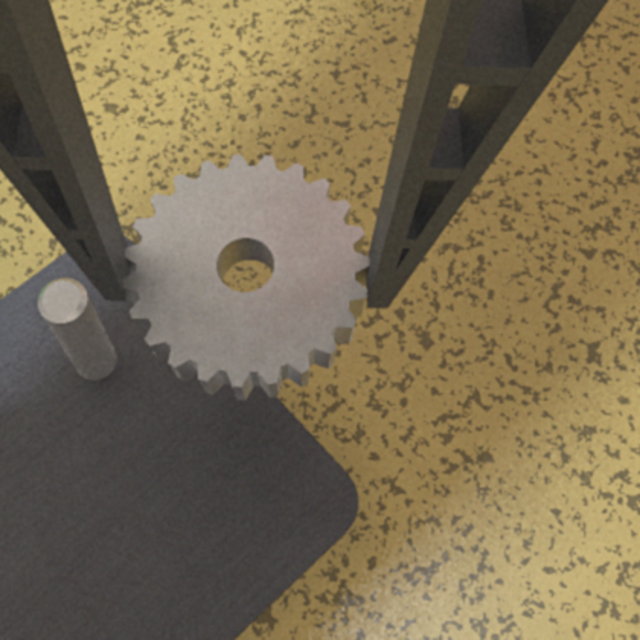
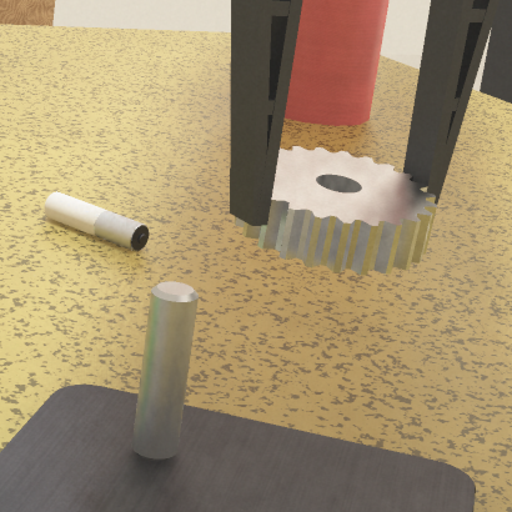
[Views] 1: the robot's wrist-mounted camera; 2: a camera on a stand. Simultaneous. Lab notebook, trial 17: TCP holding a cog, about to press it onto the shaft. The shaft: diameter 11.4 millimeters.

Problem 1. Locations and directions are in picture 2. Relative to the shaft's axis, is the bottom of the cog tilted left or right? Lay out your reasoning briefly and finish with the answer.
Bottom at x=329, y=230
10 mm back along its center line: x=336, y=194
If it were straight, that would be at x=335, y=192
The difference has a component of 1.5 px right
At about 3.99 px/mm, that's 1.5 / 3.99 = 0.4 mm
Its top leans asin(0.4 / 10) = 2° that way, so its bottom points left
So: Left
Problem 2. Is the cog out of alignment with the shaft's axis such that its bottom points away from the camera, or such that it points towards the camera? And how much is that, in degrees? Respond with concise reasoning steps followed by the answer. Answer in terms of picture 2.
If it were straight, the cog would be seen about 73° from end-on
It's seen about 67° from end-on
Its top leans 73 - 67 = 6° towards the camera, so its bottom points away from the camera
So: Away, 6°
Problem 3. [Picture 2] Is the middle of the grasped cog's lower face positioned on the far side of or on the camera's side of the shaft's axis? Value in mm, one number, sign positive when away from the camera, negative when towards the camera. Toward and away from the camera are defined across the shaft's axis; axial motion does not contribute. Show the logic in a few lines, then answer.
Picture 2: bottom at x=329, y=230, shaft at x=175, y=288
Picture 1: bottom at x=249, y=285, shaft at x=61, y=298
Let g be the gap along the axis, d the offset away from picture 2's camera, and s the offset to the right in picture 2
s ≈ 35.3 mm
In picture 2 it looks 19.4 mm out along the axis: 0.94 g + 0.35 d - 0.02 s = 19.4
In picture 1 it looks 35.8 mm across the axis (right is positive): 0.94 d + 0.33 s = 35.8
Solving: g = 11.8 mm, d = 25.7 mm
So: 25.7
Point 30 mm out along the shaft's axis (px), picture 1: x=27, y=236
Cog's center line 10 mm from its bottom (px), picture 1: x=246, y=269
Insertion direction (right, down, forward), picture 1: [0.01, 0.43, 0.90]
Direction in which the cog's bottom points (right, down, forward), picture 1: [0.04, 0.34, 0.94]
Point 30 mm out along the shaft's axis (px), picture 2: x=191, y=167
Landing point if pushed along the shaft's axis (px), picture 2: x=322, y=274
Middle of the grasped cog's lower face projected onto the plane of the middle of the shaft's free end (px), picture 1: x=250, y=307
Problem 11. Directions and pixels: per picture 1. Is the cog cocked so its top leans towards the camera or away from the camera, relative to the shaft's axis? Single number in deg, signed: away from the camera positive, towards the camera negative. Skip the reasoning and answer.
-5
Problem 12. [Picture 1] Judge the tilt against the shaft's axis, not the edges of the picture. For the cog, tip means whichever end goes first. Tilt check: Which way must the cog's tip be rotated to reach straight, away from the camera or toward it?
The tip must be rotated 5° toward the camera.
